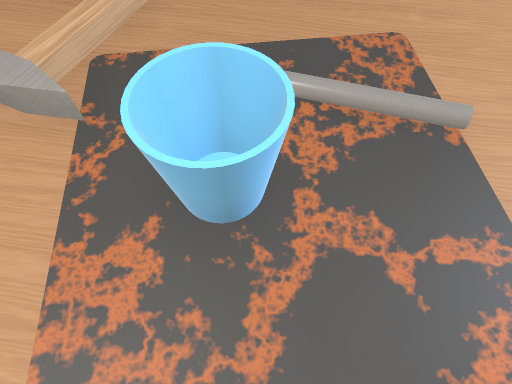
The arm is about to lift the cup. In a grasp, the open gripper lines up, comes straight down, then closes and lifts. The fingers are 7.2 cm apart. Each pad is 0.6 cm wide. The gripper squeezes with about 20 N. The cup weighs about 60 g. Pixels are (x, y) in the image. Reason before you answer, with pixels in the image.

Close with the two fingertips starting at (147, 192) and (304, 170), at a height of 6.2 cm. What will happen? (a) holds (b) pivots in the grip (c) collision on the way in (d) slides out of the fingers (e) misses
Way in: clear.
The fingers overlap it by 1.6 cm from their tips.
They meet a corner or a slope.
That's too steep for friction to hold.
Answer: d
